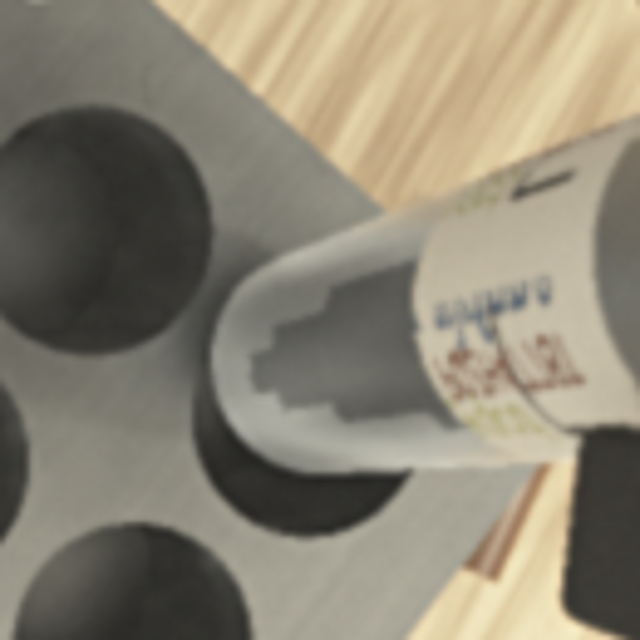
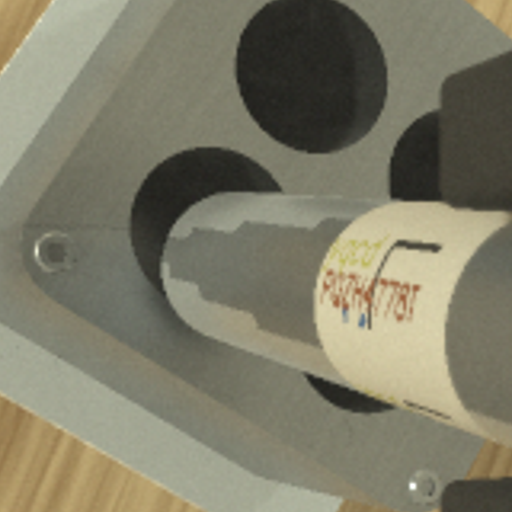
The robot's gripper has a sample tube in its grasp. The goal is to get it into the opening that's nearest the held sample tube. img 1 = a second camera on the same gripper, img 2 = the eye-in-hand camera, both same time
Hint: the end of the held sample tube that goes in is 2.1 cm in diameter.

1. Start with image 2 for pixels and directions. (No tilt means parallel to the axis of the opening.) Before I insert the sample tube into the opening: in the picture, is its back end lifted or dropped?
Dropped
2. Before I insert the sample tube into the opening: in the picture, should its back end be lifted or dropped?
Lifted
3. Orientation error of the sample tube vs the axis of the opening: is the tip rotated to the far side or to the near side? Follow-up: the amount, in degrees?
2 degrees to the far side
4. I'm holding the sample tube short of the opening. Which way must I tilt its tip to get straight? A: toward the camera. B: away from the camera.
A
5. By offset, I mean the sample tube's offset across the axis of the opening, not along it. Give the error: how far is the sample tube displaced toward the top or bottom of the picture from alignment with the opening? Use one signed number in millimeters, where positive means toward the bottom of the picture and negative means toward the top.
+6 mm
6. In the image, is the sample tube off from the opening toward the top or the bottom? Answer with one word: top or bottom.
bottom
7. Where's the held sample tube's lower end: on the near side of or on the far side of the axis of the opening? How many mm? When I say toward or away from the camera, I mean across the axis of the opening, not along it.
0 mm
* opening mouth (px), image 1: (310, 417)
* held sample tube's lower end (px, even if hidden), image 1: (315, 362)
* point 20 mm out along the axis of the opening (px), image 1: (367, 433)
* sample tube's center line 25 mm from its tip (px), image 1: (396, 344)
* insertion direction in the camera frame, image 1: [-0.46, 0.00, 0.89]
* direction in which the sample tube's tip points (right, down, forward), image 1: [-0.48, 0.11, 0.87]
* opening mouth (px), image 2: (214, 230)
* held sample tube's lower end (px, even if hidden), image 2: (234, 266)
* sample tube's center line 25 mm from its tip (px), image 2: (294, 278)
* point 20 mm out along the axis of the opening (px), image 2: (259, 219)
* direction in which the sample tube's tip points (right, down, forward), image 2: [-0.50, -0.11, 0.86]
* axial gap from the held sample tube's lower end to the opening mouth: 5 mm
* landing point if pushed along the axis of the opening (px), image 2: (224, 268)
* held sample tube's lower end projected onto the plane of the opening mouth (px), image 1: (303, 360)
